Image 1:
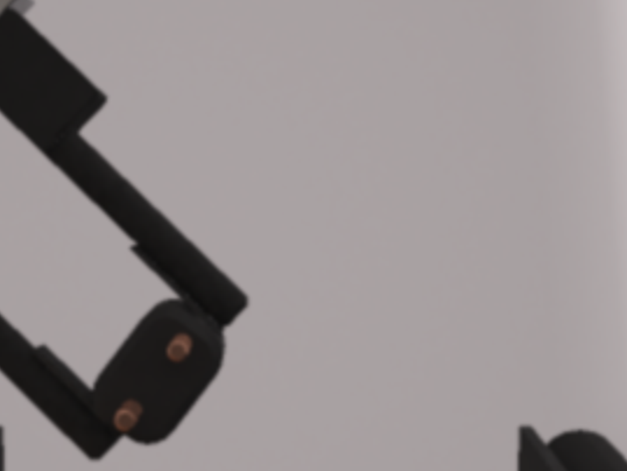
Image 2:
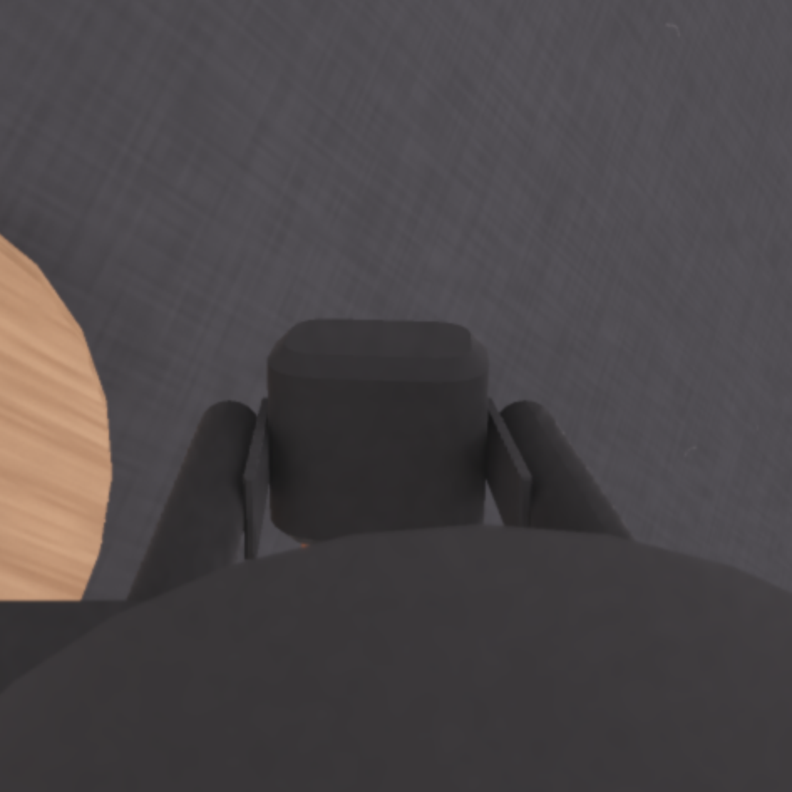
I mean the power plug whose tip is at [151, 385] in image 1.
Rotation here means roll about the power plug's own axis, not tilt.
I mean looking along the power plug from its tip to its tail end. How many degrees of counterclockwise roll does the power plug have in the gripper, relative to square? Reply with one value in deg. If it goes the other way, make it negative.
6.3
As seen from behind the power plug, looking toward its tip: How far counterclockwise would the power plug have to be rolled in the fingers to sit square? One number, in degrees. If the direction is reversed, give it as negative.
6.3
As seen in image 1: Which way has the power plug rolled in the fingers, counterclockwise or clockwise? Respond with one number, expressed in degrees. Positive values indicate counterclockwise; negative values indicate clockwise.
6.3
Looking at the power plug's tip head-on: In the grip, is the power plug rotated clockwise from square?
No
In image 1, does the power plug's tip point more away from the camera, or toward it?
Toward
